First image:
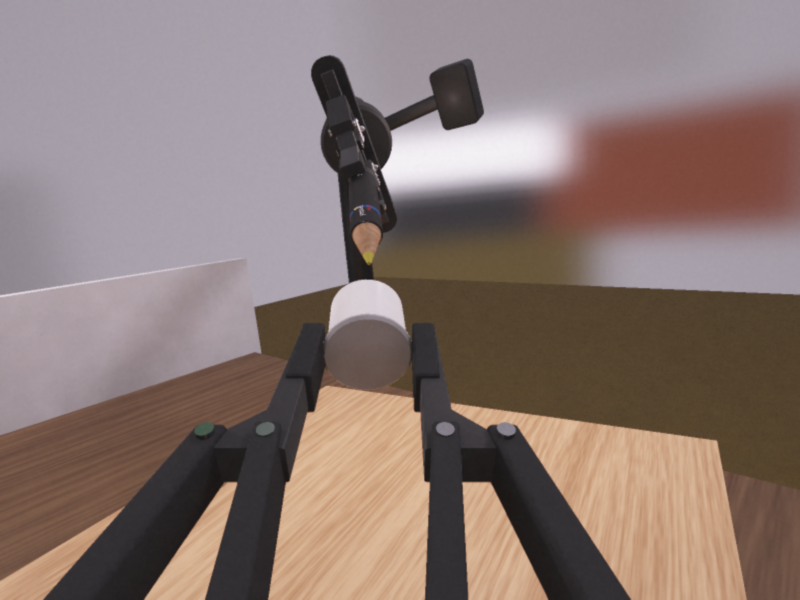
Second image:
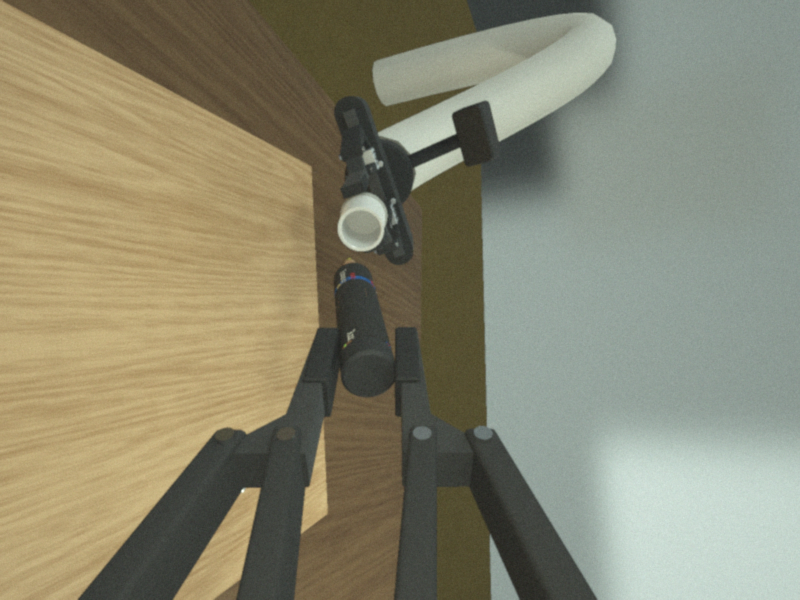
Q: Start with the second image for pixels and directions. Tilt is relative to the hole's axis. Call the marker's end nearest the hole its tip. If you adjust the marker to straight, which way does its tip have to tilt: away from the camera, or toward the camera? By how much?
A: Toward the camera, 4 degrees
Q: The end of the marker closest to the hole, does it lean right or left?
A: It leans left.
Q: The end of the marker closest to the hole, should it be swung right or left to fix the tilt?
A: It should be swung right.
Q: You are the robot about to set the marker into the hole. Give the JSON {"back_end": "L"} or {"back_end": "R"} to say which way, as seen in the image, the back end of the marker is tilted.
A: {"back_end": "R"}
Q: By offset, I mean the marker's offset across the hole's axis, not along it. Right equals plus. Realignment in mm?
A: 3 mm
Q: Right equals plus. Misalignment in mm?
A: -3 mm
